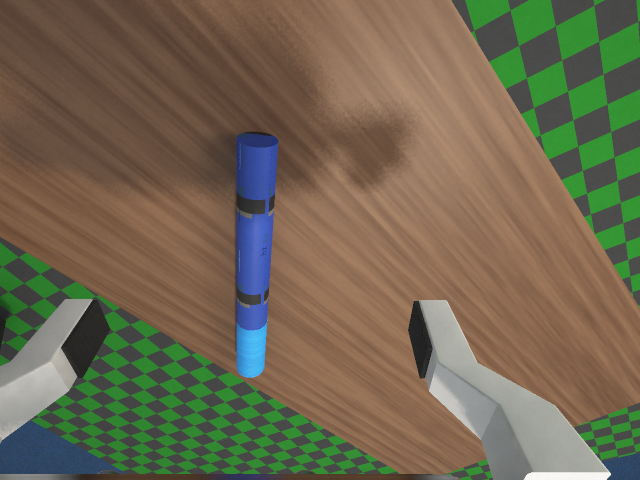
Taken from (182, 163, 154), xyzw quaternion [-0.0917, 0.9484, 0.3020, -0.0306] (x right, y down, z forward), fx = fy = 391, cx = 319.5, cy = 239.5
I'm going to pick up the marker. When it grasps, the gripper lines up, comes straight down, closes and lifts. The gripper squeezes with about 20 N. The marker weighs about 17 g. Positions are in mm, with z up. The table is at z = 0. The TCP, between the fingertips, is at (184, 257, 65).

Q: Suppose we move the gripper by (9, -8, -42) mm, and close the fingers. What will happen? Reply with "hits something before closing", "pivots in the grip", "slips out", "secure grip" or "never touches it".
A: never touches it

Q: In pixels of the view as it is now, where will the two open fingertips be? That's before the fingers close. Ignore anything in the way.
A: (125, 220) and (375, 221)

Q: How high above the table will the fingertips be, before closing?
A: 24 mm
